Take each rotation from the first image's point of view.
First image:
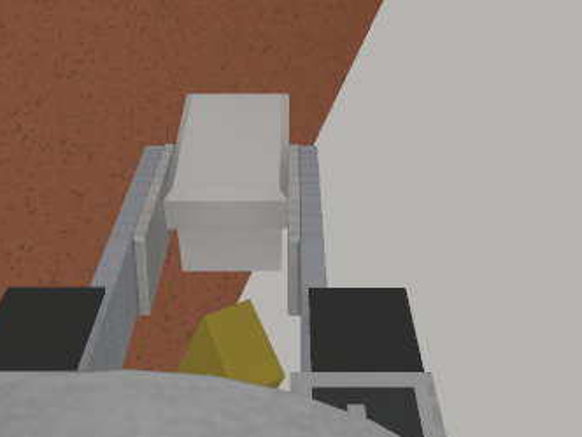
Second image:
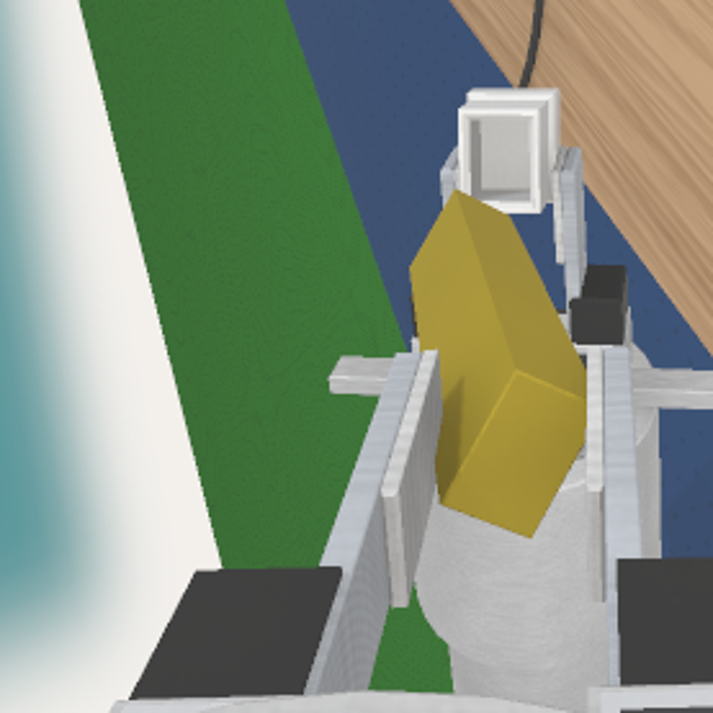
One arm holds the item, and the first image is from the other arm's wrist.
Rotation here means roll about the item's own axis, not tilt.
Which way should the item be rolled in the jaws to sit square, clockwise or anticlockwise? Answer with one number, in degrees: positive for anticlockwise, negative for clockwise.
-32
